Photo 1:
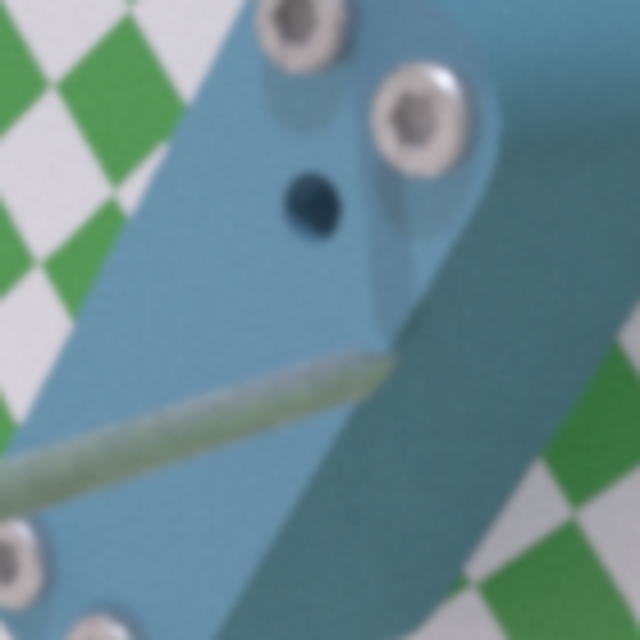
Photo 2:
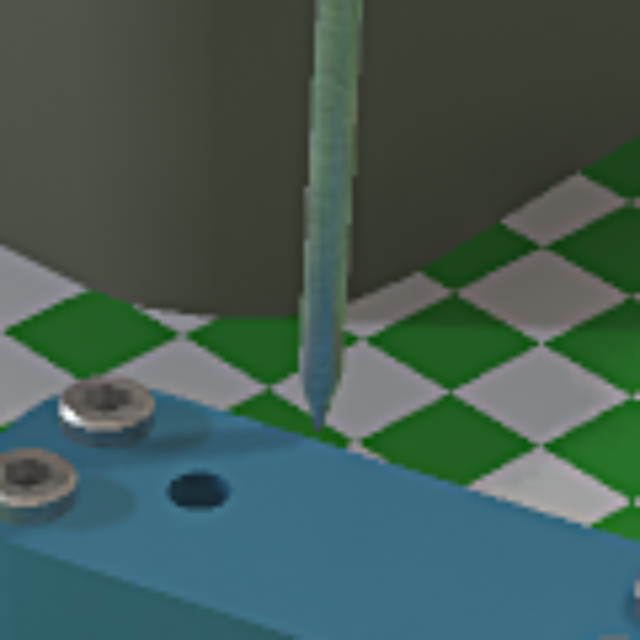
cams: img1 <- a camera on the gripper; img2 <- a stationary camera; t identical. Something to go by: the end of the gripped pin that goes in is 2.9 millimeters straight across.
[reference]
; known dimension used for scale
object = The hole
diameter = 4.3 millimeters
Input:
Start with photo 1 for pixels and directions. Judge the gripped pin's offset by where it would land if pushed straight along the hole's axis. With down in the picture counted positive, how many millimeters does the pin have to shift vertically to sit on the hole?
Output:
-10 mm
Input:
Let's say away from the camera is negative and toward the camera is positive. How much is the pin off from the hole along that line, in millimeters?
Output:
+4 mm
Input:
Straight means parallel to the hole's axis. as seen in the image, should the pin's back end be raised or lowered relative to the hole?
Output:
it should be raised.
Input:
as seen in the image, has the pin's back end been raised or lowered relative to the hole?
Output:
it's been lowered.
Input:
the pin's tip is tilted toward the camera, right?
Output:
no
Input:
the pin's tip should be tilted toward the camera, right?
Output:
yes
